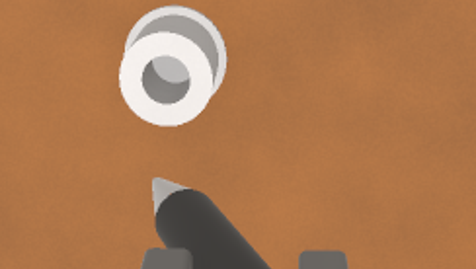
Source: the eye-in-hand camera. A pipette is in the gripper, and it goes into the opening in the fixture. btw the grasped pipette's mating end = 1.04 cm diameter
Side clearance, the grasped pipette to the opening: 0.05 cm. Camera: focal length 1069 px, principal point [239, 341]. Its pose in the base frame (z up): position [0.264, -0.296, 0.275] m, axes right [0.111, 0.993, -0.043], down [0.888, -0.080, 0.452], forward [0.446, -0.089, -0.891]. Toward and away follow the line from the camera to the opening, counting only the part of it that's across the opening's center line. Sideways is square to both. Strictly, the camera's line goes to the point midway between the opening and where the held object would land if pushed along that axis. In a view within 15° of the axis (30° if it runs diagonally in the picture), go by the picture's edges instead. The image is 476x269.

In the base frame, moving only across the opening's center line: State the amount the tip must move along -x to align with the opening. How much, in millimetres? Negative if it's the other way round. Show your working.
Move right ≈ -6.2 mm, along [0.49, 0.87, 0.00]
Move farther from the camera ≈ -4.5 mm, along [0.87, -0.49, 0.00]
x: -6.2 × 0.49 + -4.5 × 0.87 = -7.0 mm
Final answer: 7.0
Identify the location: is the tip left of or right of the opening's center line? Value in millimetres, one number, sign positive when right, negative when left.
6.2
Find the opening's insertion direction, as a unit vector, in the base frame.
[0.00, 0.00, -1.00]
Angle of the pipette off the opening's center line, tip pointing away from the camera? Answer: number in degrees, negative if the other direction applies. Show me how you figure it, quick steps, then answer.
Tip at [157, 182]
30 mm back along its center line: [197, 234]
If it were straight, that would be at [136, 240]
The difference has a component of 24.2 px closer to the camera
At about 5.56 px/mm, that's 24.2 / 5.56 = 4.4 mm
Its tail end leans asin(4.4 / 30) = 8° that way, so its tip points farther from the camera
Final answer: 8
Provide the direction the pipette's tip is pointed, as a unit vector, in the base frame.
[-0.02, -0.33, -0.94]
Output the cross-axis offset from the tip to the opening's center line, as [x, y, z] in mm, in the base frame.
[-7.0, -3.2, 0.0]
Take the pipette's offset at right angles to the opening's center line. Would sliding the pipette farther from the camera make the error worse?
Yes
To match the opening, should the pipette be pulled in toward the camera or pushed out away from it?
Pulled in
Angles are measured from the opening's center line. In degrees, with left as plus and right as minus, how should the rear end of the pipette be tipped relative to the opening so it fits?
+17°
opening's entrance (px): [166, 80]
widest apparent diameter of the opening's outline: 50 px
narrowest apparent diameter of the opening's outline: 47 px
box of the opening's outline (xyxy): [141, 55, 190, 104]
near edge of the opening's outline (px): [174, 57]
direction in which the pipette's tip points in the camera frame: [-0.29, -0.42, 0.86]
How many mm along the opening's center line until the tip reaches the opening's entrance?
Unclear from nearly end-on: probably 45 to 72 mm. A look from the side would help.
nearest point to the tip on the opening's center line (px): [135, 148]
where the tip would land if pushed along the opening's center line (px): [183, 108]
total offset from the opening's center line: 7.6 mm
